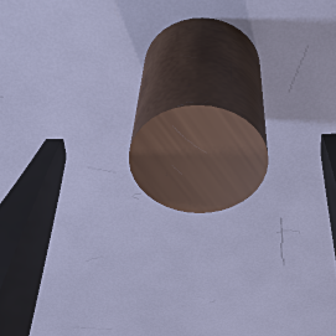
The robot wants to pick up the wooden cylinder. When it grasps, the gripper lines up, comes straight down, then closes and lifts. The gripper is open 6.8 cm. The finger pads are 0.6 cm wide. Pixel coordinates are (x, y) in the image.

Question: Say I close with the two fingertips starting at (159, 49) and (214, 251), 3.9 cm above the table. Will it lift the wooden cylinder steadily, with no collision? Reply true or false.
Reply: true
